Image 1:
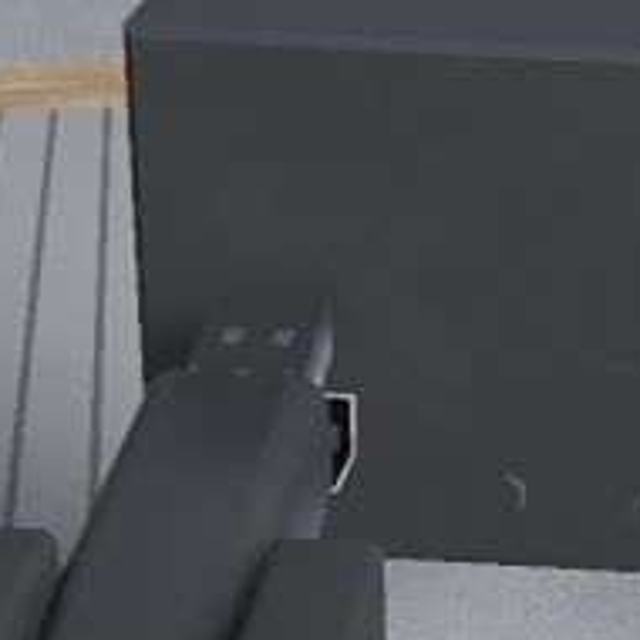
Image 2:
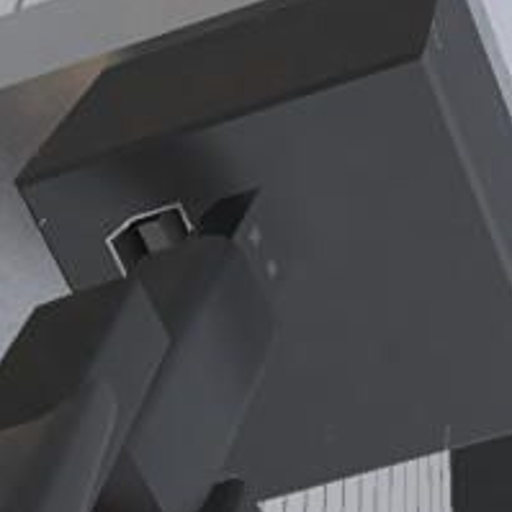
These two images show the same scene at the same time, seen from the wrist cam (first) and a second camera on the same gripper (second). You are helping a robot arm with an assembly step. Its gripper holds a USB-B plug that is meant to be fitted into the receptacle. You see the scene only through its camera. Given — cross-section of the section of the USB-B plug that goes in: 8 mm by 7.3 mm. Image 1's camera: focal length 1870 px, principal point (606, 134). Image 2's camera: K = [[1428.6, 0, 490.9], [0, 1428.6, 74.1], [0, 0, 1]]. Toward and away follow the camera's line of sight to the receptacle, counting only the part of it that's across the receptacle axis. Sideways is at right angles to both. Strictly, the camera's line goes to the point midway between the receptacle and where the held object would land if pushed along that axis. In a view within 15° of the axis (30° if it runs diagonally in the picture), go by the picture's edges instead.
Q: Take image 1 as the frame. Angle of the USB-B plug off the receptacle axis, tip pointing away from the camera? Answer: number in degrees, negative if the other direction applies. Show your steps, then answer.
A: If it were straight, the USB-B plug would be seen about 30° from end-on
It's seen about 34° from end-on
Its rear end leans 34 - 30 = 4° away from the camera, so its tip points towards the camera
So: -4

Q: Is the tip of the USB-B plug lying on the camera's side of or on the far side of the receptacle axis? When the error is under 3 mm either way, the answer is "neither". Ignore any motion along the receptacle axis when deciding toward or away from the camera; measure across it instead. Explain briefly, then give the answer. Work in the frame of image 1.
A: Image 1: tip at (277, 337), receptacle at (294, 440)
Image 2: tip at (245, 232), receptacle at (159, 254)
Let g be the gap along the axis, d the offset away from image 1's camera, and s the offset to the right in image 1
s ≈ -4.0 mm
In image 1 it looks -6.5 mm out along the axis: 0.54 g + 0.84 d + 0.02 s = -6.5
In image 2 it looks 6.1 mm across the axis (right is positive): -0.88 d + 0.48 s = 6.1
Solving: g = 2.3 mm, d = -9.1 mm
So: camera's side

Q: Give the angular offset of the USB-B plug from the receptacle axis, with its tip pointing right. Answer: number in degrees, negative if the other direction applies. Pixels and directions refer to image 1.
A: -2

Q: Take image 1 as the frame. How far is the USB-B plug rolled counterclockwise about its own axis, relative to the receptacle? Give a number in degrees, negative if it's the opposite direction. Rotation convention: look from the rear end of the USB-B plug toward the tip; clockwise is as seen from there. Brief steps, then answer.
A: Across its tip, its midline runs from (222, 335) to (332, 339)
Matched to the receptacle, that would run from (222, 334) to (332, 340)
So it's rolled about 1° counterclockwise
So: 1
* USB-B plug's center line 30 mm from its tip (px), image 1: (175, 614)
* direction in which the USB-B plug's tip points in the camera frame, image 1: [0.04, -0.44, 0.90]
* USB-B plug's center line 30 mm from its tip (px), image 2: (137, 426)
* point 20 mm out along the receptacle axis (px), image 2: (98, 368)
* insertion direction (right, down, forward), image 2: [0.04, -0.36, 0.93]
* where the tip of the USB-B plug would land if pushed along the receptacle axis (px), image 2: (249, 220)
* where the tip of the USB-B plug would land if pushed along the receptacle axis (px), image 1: (284, 322)

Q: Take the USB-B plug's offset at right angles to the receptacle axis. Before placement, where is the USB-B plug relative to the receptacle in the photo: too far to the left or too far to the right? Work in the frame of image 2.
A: It's too far to the right.

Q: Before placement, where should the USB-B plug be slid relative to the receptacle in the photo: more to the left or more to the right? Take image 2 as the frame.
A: It should be slid more to the left.
